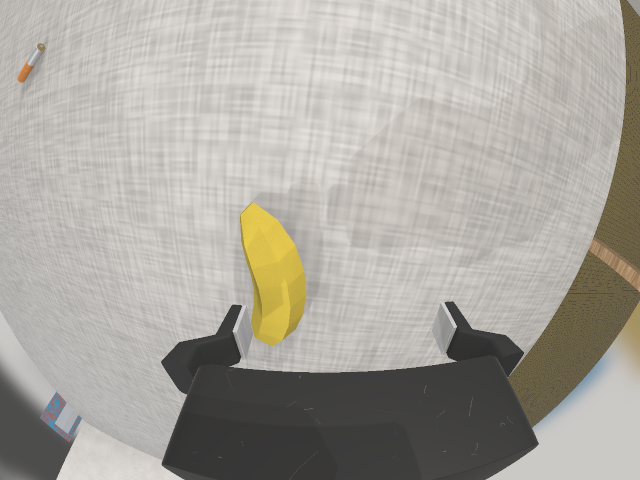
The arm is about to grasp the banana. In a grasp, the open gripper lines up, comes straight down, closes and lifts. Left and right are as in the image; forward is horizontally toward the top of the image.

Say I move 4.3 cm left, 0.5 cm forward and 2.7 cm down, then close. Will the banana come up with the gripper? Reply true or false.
true

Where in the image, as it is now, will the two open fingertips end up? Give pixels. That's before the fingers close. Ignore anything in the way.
(199, 282) and (359, 285)

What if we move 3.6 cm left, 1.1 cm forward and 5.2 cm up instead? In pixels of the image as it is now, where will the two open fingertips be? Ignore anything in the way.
(148, 370) and (398, 389)
